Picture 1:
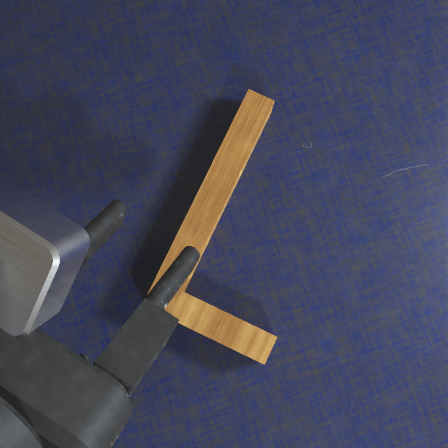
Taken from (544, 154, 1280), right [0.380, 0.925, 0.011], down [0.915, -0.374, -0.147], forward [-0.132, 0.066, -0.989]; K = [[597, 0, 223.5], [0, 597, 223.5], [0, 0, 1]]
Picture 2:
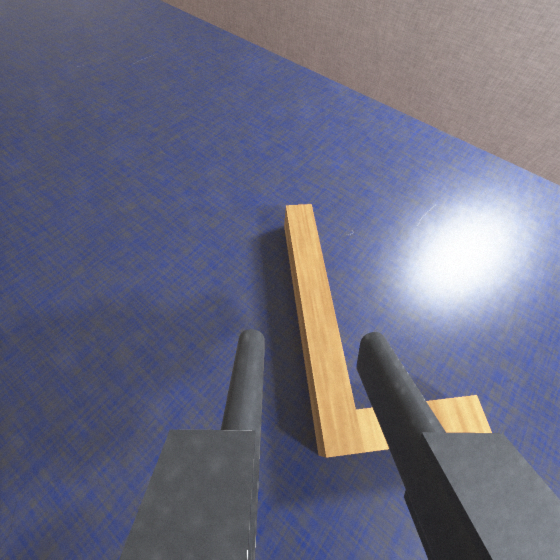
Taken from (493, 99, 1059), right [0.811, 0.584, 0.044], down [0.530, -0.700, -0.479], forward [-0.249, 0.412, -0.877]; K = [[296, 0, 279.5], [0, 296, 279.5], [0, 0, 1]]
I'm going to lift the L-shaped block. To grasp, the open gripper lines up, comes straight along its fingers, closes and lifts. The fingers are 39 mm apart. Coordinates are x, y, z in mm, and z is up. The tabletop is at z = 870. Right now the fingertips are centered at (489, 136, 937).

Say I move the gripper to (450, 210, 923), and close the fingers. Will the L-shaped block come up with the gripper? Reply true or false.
false
